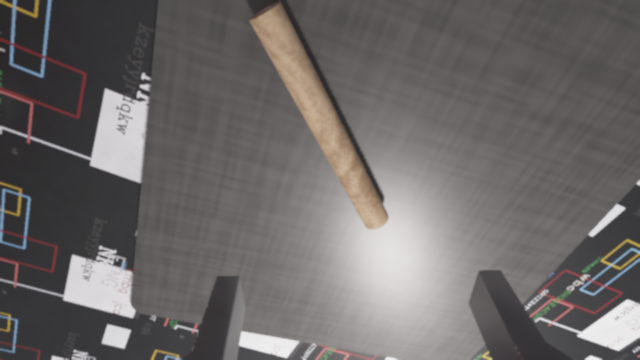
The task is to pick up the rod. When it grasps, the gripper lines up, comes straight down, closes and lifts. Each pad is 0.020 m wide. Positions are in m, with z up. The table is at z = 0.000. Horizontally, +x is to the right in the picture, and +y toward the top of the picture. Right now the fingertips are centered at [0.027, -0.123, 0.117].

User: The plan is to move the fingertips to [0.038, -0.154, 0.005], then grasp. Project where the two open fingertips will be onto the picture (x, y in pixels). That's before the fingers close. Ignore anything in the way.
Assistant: [286, 193] and [420, 191]

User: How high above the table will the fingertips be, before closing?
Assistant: 0.005 m

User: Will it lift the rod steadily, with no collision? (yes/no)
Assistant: yes

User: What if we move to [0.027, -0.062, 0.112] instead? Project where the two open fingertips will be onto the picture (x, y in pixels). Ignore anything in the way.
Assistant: [223, 154] and [508, 149]

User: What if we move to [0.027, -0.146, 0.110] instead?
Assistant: [250, 314] and [456, 309]

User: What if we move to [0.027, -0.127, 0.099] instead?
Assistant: [249, 266] and [457, 262]

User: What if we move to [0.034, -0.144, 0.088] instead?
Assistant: [270, 274] and [457, 270]

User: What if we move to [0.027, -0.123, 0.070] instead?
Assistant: [256, 217] and [440, 213]

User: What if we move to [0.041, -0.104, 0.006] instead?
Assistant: [287, 127] and [438, 124]

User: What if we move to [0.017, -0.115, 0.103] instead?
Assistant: [219, 254] and [440, 249]
